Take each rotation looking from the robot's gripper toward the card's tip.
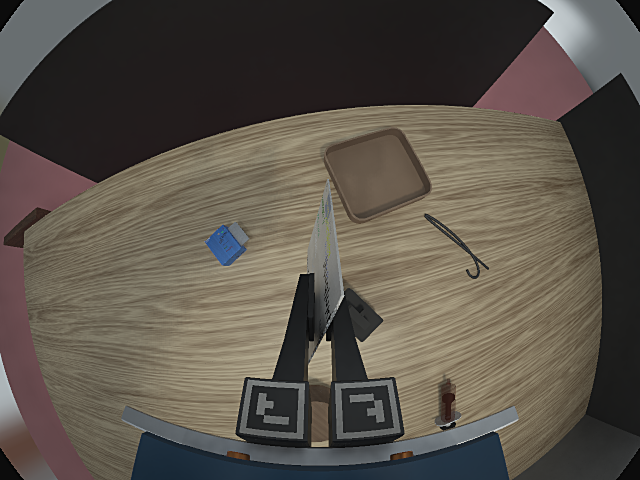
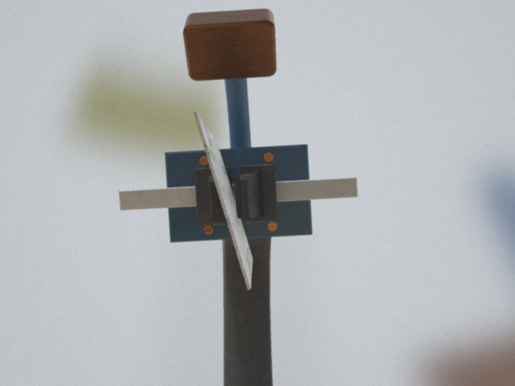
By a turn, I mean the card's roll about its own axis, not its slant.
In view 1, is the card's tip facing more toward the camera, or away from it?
away
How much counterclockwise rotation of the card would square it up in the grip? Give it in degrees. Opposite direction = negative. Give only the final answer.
+14
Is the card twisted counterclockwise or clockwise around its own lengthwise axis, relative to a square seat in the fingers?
clockwise
